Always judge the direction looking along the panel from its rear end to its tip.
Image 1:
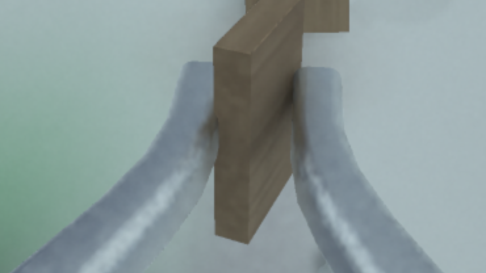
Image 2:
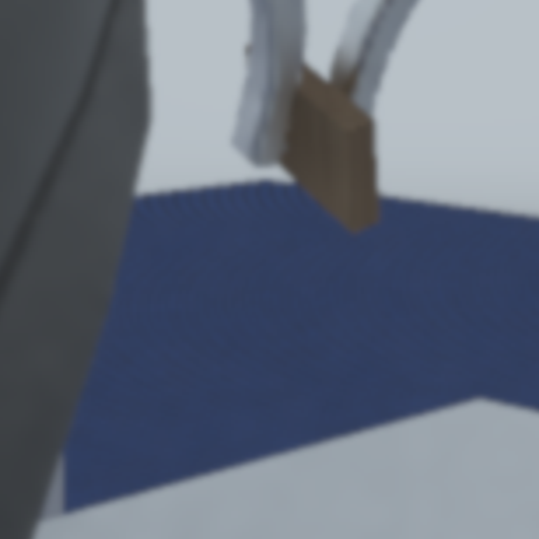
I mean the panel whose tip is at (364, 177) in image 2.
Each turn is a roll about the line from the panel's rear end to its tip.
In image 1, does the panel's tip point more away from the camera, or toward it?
Away
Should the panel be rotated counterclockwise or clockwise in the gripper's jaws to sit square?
Counterclockwise
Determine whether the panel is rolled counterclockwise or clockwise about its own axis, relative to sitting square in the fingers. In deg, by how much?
18.9° clockwise
